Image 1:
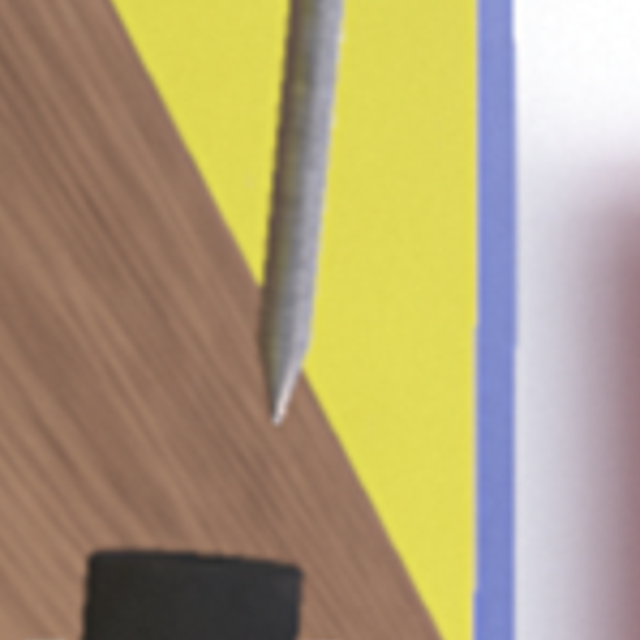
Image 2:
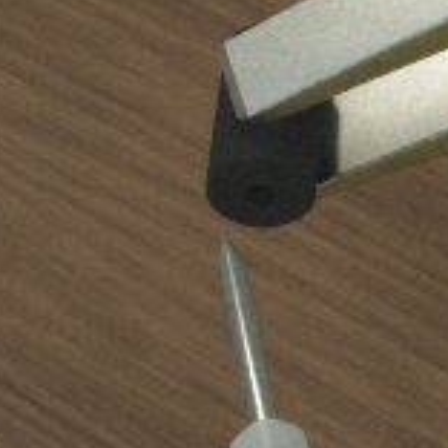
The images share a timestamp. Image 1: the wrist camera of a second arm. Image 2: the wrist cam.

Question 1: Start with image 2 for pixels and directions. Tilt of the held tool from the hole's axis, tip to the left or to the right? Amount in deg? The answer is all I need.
13° left
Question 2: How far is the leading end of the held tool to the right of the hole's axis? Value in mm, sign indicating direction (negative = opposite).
-4.0
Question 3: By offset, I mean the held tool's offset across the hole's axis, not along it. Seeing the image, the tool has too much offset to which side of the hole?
The left
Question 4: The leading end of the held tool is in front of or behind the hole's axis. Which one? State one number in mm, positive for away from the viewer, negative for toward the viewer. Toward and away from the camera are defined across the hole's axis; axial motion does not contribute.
-3.2
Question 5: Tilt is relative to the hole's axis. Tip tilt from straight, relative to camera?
8° away from the camera.
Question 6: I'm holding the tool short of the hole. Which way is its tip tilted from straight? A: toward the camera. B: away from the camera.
B
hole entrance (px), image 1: (195, 559)
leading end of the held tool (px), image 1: (275, 420)
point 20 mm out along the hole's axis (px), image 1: (217, 265)
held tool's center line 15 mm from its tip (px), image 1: (295, 206)
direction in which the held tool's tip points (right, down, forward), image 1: [-0.10, 0.97, 0.23]
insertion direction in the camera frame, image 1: [-0.08, 1.00, -0.02]
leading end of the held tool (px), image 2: (224, 235)
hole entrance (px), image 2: (259, 195)
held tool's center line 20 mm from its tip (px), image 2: (248, 355)
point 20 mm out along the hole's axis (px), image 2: (247, 319)
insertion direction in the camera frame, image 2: [-0.01, -0.87, 0.49]
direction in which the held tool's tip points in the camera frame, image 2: [-0.26, -0.80, 0.54]
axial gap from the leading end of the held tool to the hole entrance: 9.8 mm
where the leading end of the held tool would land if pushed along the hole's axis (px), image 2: (231, 176)
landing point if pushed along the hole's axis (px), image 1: (264, 561)
